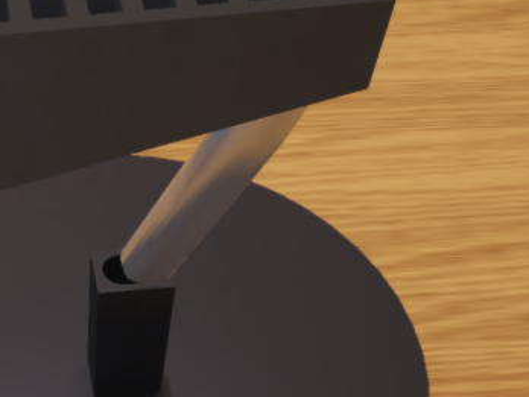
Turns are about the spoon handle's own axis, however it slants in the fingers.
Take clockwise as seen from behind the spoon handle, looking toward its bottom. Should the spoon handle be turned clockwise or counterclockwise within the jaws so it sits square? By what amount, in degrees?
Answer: 2° clockwise
